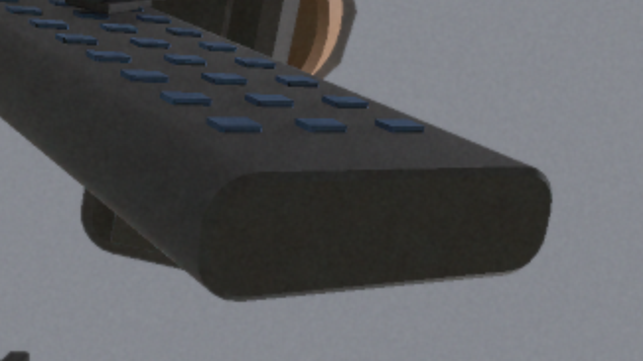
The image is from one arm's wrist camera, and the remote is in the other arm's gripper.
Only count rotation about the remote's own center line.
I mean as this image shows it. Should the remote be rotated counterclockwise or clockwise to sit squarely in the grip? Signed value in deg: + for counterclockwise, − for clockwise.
-5
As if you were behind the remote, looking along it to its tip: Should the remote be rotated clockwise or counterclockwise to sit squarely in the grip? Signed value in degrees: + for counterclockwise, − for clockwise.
5
